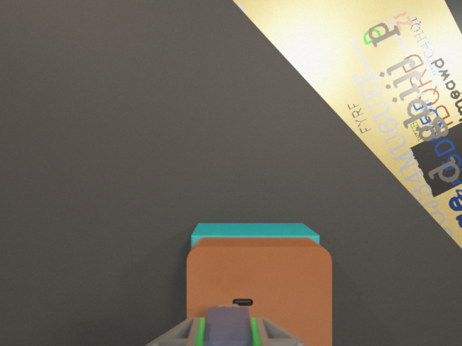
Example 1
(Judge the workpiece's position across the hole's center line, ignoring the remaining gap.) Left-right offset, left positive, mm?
6.0 mm

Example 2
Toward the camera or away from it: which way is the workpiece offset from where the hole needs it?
Toward

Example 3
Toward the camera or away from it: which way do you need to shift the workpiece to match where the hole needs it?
Away
